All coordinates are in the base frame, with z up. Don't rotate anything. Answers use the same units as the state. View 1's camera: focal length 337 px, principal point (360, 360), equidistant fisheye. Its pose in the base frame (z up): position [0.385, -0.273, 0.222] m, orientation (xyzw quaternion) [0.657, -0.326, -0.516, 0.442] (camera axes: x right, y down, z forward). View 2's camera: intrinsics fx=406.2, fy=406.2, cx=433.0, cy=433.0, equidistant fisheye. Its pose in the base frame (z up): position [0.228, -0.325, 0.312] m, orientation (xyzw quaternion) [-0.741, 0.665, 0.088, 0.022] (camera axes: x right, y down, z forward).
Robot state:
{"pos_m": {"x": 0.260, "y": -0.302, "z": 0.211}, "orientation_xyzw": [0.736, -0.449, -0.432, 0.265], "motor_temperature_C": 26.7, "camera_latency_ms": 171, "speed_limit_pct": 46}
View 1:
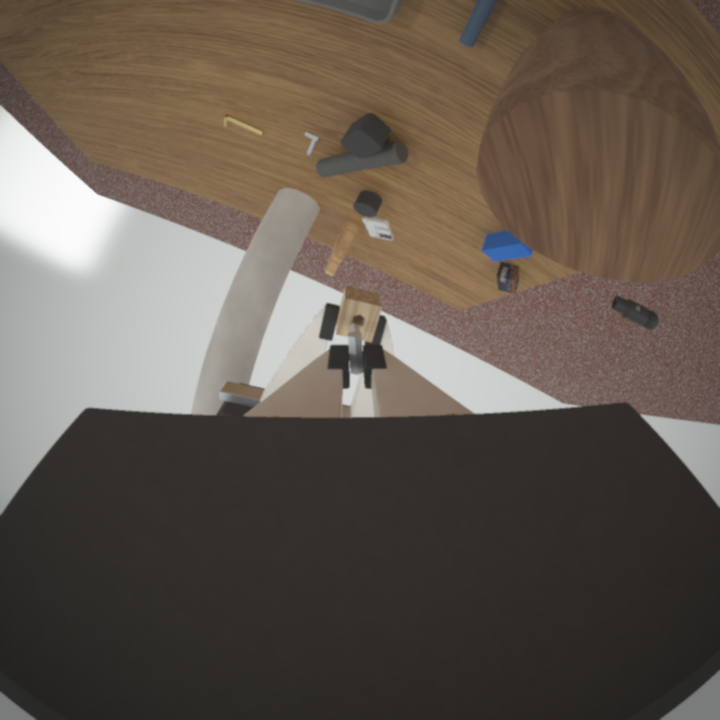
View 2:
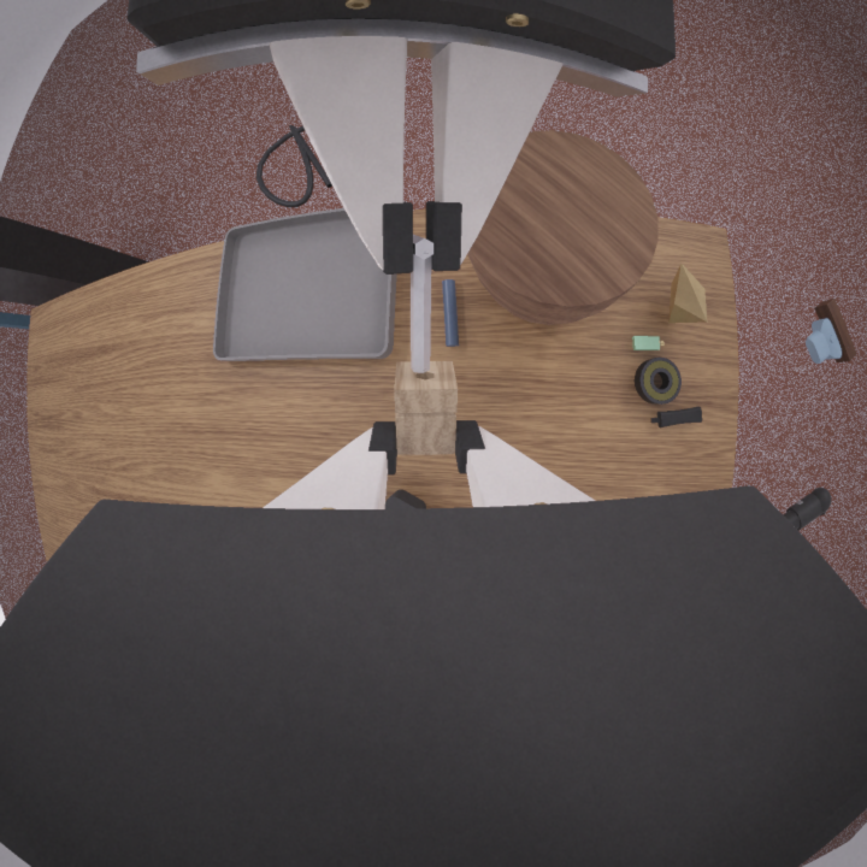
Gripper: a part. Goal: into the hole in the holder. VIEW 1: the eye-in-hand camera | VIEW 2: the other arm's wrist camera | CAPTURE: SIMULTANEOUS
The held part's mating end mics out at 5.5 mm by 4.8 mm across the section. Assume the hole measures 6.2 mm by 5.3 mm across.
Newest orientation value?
[0.736, -0.449, -0.432, 0.265]
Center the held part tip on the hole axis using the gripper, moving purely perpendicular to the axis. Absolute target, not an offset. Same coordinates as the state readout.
{"x": 0.262, "y": -0.303, "z": 0.208}
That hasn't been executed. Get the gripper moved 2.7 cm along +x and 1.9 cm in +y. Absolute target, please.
{"x": 0.287, "y": -0.283, "z": 0.211}
